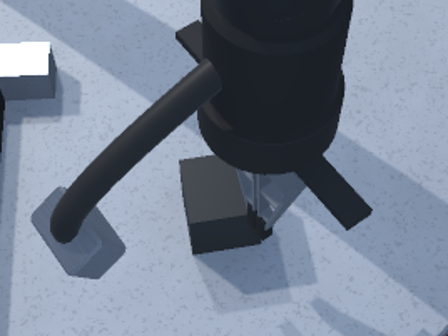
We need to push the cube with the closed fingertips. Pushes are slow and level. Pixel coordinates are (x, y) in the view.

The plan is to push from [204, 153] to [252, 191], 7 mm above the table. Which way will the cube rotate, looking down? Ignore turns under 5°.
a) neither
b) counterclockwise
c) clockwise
c
